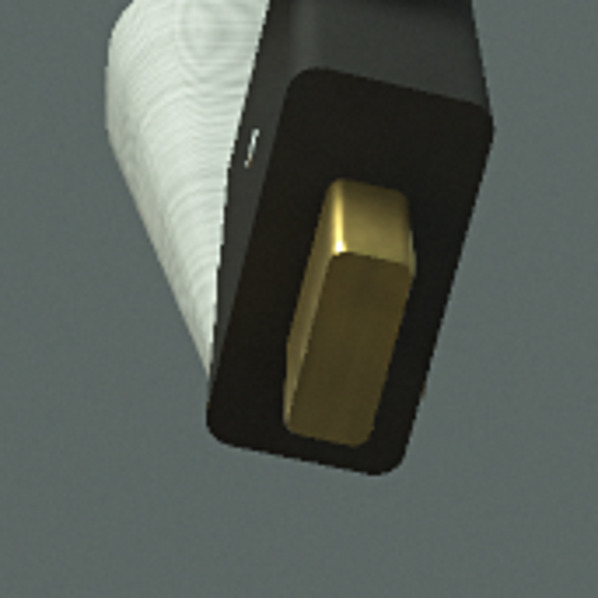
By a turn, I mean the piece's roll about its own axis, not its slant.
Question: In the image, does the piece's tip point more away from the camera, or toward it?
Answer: Toward
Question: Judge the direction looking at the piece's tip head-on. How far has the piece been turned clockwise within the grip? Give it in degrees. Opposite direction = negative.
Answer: 11
